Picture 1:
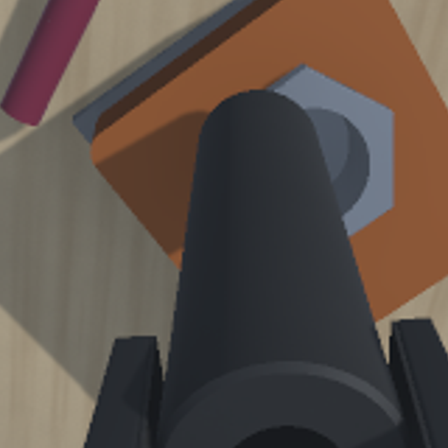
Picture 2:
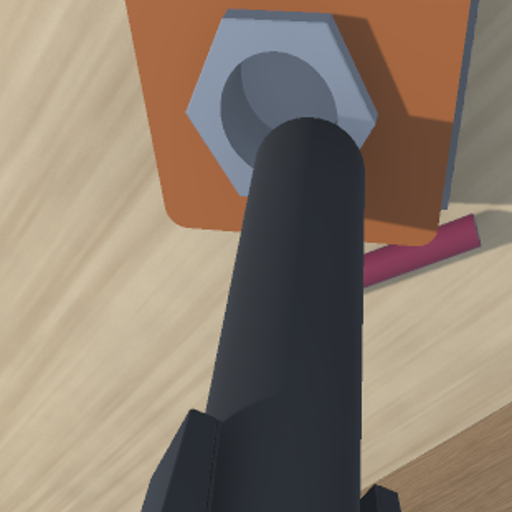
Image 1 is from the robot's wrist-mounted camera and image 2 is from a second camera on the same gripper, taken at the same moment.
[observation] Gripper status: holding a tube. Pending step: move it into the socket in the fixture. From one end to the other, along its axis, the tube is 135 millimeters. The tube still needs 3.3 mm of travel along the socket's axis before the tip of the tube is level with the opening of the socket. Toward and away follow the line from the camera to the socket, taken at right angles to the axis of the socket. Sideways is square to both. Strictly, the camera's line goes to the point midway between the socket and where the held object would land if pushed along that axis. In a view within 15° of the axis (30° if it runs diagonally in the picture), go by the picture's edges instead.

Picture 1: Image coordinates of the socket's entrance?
(311, 169)
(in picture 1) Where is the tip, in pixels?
(258, 151)
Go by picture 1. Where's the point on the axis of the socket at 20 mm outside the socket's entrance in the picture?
(325, 190)
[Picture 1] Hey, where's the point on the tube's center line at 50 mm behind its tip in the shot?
(264, 221)
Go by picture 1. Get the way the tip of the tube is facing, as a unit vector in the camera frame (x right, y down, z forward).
[-0.06, -0.51, 0.86]
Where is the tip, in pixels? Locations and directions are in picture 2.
(309, 175)
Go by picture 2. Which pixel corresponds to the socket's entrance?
(278, 119)
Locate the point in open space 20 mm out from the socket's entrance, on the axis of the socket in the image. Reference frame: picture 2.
(264, 153)
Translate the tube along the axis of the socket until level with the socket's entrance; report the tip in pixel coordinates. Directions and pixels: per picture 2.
(311, 169)
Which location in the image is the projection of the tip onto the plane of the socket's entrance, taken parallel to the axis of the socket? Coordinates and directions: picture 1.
(257, 148)
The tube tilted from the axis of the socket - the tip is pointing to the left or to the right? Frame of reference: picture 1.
Right
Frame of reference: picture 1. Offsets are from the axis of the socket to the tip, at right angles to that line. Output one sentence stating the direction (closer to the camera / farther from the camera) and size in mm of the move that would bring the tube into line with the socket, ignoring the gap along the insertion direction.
Move it 13.0 mm farther from the camera.
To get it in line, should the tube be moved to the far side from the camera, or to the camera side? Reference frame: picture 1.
To the far side from the camera, 13.0 mm.
